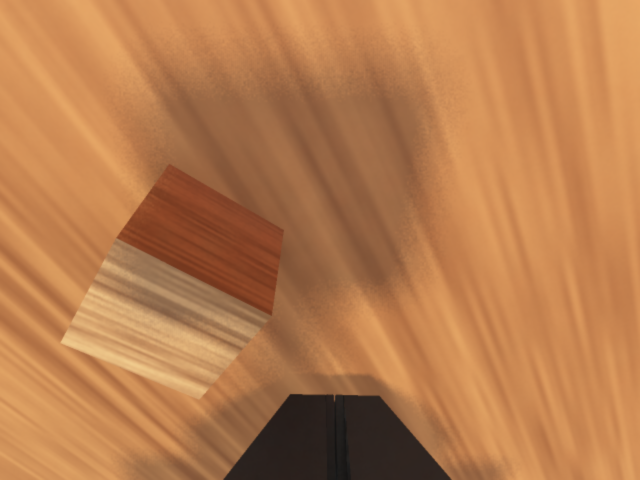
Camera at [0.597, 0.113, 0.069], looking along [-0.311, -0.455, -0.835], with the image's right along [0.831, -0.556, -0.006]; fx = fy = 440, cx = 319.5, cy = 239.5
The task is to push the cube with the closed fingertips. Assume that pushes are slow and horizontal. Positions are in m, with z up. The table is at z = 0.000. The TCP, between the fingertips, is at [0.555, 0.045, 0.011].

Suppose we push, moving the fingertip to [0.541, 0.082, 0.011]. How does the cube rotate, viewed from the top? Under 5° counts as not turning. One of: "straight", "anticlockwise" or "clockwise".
clockwise

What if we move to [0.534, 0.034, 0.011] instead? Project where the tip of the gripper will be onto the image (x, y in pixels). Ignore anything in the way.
[284, 457]
